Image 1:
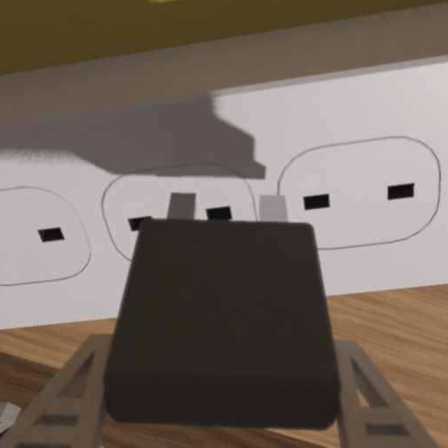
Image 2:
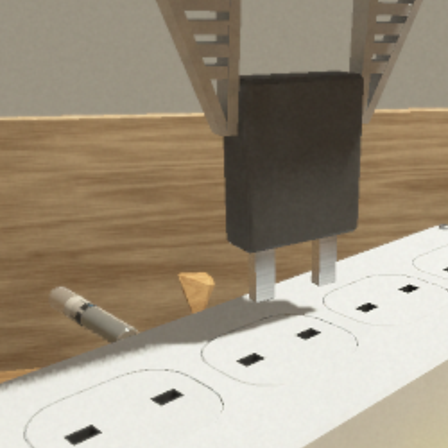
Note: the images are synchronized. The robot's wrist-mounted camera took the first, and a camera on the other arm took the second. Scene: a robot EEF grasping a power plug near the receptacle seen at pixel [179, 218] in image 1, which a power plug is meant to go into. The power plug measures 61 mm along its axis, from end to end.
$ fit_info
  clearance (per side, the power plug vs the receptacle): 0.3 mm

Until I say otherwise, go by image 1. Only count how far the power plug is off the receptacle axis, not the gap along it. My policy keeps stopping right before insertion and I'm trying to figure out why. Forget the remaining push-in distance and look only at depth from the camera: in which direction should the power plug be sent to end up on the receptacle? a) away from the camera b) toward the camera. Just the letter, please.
a

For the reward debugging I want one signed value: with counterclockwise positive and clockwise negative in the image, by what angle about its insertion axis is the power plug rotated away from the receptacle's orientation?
-11°

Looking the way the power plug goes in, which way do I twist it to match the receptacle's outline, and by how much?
Counterclockwise, 11°

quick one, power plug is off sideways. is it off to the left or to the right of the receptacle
to the right
